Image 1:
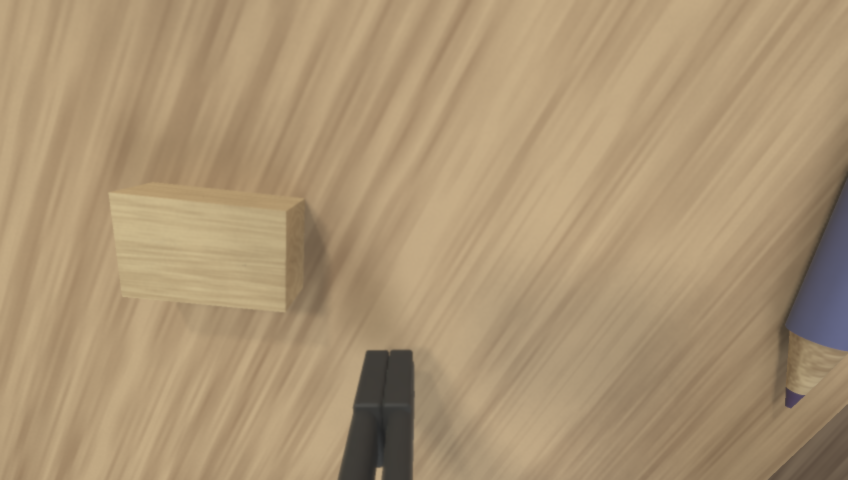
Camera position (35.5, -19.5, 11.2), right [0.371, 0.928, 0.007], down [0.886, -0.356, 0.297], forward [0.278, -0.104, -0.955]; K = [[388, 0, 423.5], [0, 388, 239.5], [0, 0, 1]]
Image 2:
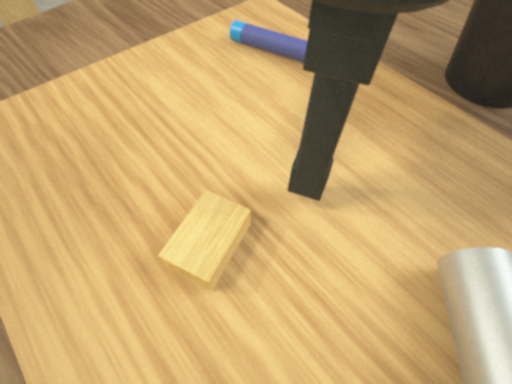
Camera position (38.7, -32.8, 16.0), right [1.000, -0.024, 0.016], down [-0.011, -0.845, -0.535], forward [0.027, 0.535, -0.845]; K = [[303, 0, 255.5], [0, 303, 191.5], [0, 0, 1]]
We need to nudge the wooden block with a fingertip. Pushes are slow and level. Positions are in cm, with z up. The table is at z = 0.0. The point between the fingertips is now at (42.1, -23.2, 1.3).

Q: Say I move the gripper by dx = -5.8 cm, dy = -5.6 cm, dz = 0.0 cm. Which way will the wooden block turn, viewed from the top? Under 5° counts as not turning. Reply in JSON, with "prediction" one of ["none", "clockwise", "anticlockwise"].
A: {"prediction": "clockwise"}
